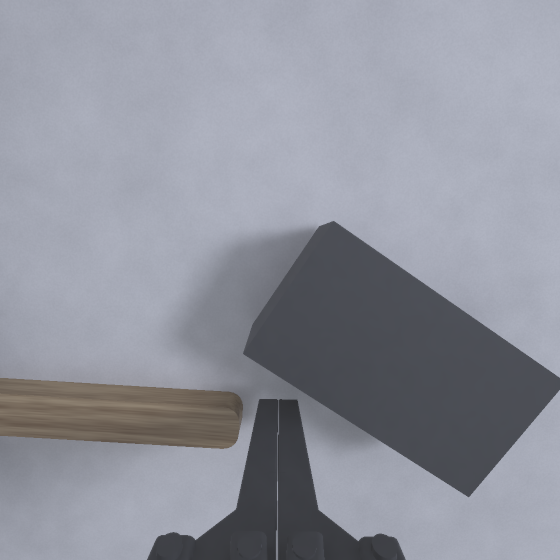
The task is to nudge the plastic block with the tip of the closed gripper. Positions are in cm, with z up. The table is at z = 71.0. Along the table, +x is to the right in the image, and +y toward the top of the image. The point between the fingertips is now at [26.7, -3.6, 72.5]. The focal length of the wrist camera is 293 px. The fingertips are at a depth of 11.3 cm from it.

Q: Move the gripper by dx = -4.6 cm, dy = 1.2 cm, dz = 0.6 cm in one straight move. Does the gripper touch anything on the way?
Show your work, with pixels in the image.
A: Path of the gripper's tip: [278, 417] to [149, 397]
Height above the table: 1.5 cm to 2.2 cm
Nothing is in the way.
Answer: No

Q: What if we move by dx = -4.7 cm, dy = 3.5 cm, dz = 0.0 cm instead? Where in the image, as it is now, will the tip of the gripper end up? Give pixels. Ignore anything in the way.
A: [151, 328]

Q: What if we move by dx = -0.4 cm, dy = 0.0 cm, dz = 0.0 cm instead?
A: [267, 417]

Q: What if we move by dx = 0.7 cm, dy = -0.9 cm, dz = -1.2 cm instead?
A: [293, 419]

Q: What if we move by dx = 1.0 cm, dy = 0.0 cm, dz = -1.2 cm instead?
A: [302, 400]

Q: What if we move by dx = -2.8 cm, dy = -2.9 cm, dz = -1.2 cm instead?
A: [213, 463]
